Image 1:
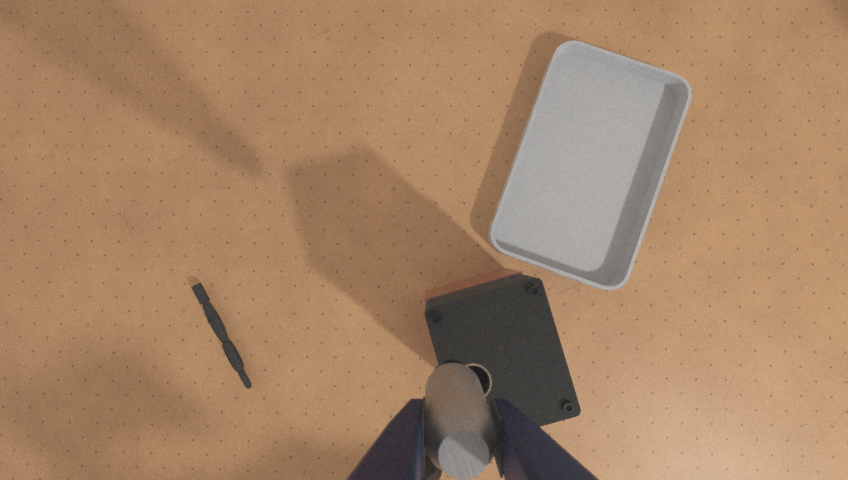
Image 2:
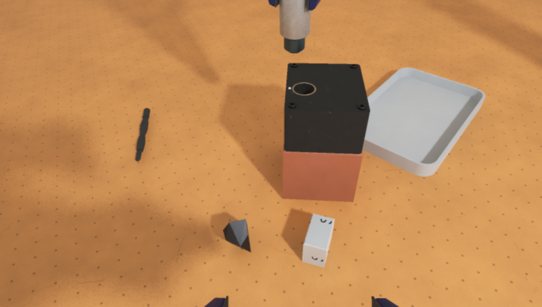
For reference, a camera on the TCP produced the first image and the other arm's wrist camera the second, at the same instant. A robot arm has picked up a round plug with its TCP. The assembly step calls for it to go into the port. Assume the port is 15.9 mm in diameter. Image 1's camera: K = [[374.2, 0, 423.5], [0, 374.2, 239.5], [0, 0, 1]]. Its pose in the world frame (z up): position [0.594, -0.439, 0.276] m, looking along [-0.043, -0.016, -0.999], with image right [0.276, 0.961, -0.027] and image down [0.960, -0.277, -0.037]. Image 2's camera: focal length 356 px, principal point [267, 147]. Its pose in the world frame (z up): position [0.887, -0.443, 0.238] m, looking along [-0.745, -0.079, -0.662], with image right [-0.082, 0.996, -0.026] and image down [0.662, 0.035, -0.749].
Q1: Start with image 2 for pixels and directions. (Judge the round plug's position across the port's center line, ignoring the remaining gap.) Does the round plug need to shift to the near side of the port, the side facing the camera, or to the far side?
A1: near
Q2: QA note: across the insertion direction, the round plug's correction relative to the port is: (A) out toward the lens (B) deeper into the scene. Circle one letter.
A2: A
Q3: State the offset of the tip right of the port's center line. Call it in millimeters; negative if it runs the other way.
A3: -8.4
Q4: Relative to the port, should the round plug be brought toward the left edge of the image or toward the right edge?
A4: It should be brought toward the right edge.
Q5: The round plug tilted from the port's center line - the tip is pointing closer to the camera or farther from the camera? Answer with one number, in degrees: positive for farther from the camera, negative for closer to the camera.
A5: 5
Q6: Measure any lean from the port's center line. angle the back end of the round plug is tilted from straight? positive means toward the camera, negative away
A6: +5°
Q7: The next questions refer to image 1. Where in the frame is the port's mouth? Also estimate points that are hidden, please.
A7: [473, 382]
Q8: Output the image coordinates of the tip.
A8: [450, 375]
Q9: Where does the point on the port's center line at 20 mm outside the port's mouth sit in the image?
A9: [478, 398]
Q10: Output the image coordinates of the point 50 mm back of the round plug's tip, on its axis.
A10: [462, 447]
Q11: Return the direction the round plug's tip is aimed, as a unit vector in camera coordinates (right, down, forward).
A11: [0.01, -0.04, 1.00]
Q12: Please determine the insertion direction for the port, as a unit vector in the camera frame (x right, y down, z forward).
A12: [0.03, 0.04, 1.00]
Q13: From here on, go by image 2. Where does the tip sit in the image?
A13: [294, 49]
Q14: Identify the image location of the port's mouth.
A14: [304, 88]
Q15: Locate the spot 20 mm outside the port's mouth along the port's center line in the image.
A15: [305, 64]
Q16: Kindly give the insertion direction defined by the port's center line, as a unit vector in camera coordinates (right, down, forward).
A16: [0.03, 0.75, 0.66]
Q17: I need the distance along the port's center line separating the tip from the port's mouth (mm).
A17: 24.7 mm
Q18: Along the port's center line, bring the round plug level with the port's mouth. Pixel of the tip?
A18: [293, 79]
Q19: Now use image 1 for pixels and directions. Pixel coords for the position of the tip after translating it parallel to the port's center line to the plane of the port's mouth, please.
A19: [448, 359]
